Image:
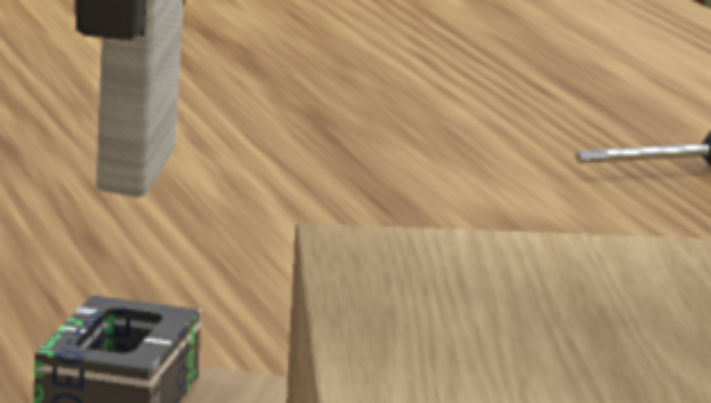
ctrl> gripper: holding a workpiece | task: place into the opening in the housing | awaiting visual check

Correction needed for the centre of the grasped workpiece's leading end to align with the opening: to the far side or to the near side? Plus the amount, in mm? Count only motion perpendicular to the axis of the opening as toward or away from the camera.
Far side, 4.5 mm
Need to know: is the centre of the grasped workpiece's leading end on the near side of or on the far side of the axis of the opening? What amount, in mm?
Near side, 4.5 mm
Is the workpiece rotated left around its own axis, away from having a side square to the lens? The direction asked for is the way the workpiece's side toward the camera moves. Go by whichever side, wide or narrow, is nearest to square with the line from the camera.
Yes
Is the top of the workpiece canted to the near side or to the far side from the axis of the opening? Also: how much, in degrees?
Near side, 13 degrees
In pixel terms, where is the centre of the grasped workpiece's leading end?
(135, 166)
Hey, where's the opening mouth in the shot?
(119, 330)
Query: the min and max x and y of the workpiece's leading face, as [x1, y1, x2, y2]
[92, 135, 177, 199]
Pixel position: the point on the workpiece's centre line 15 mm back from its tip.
(138, 106)
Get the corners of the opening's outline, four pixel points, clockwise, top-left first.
(109, 306), (167, 314), (131, 355), (70, 346)
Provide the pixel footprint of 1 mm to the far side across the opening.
1.6
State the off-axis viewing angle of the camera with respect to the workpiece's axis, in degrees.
60 degrees
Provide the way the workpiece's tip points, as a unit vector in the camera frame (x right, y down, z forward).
[0.00, 0.87, 0.49]
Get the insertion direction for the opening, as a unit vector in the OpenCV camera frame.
[-0.01, 0.96, 0.28]
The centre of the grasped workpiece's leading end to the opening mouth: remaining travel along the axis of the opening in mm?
39.6 mm
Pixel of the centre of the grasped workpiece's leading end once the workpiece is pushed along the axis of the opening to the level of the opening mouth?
(130, 337)
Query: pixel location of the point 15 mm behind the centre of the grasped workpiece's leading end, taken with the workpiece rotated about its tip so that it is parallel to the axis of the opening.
(137, 100)
